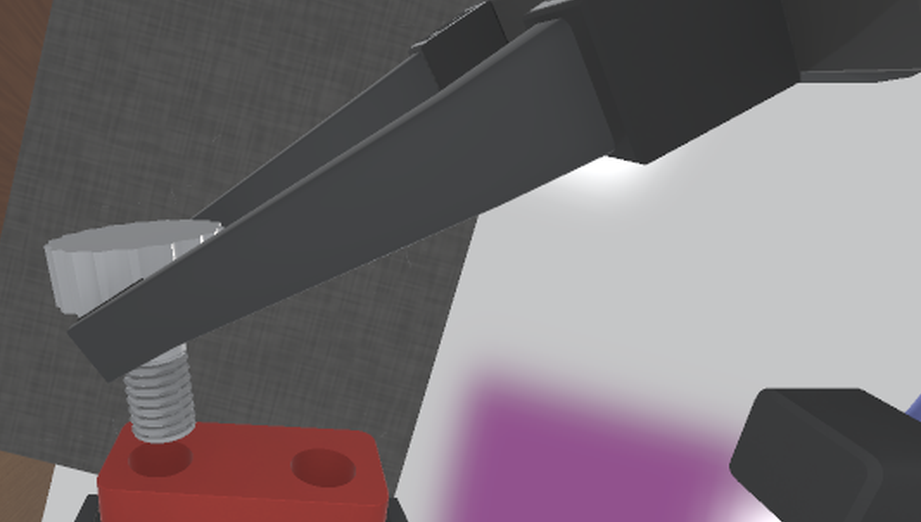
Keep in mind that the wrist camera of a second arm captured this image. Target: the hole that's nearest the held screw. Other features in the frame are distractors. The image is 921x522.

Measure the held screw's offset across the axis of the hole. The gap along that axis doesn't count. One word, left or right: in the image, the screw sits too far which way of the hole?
right
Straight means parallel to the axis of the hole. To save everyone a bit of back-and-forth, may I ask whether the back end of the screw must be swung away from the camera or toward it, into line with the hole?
Toward
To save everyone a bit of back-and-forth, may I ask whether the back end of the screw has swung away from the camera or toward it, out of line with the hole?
Away
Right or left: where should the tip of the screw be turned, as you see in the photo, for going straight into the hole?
left
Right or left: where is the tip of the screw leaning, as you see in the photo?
right
